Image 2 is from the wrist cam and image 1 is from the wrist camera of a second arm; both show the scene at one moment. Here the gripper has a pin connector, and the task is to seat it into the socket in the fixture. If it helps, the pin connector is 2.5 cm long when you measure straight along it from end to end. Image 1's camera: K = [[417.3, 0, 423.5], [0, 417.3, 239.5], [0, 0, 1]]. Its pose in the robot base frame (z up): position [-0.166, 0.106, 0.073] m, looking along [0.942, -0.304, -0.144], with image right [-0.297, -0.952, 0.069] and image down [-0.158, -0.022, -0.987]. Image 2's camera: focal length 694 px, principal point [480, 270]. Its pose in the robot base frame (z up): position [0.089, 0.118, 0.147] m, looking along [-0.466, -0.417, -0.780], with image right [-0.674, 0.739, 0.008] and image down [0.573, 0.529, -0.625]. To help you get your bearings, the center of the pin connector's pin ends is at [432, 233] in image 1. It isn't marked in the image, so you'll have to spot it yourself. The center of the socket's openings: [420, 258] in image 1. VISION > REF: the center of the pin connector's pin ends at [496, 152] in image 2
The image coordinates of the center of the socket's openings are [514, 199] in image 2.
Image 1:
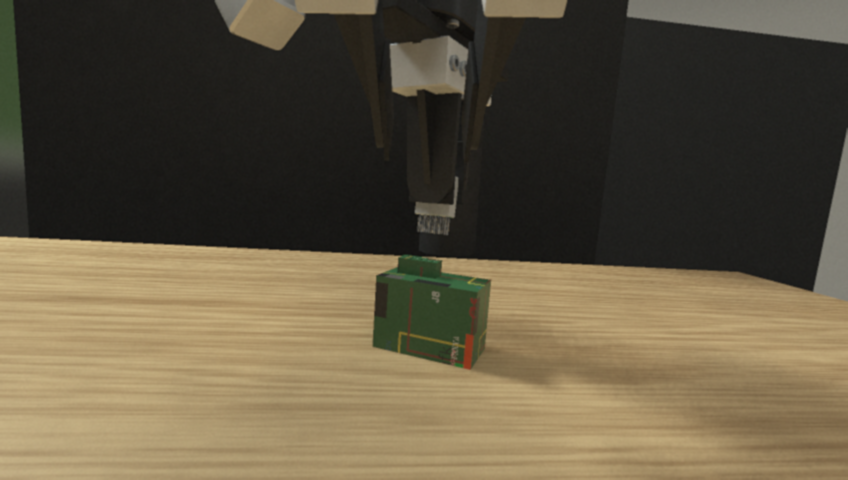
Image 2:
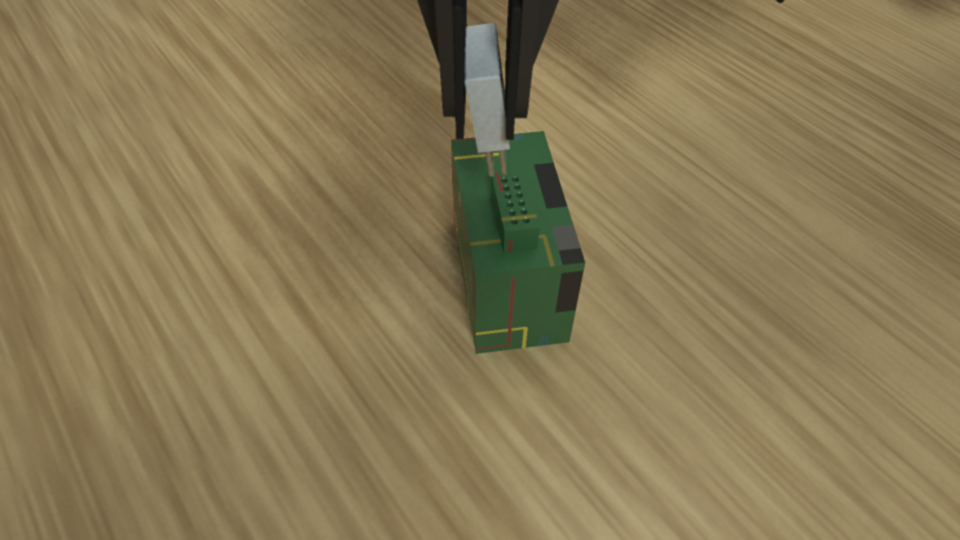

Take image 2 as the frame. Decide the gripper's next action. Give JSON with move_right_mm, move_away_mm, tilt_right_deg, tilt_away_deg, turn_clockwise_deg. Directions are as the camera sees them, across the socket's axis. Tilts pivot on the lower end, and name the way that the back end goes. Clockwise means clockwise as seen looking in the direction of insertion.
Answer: {"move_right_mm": 4.3, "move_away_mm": -2.5, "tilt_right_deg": 8, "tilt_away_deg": 2, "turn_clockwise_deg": -7}
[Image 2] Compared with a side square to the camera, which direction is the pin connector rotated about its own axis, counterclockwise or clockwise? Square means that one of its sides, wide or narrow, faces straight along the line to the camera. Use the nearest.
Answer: clockwise
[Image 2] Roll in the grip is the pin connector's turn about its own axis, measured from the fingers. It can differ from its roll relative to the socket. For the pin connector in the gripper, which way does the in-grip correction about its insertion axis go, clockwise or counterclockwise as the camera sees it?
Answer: clockwise
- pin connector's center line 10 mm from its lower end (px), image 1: [435, 210]
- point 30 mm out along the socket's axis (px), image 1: [425, 189]
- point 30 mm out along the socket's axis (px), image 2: [522, 85]
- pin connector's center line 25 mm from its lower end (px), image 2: [480, 50]
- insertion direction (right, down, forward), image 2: [-0.01, 0.63, 0.78]
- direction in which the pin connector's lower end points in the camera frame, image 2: [0.13, 0.60, 0.79]
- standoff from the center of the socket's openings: 11 mm
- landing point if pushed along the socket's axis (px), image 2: [495, 190]
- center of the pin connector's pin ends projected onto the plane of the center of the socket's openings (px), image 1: [430, 258]
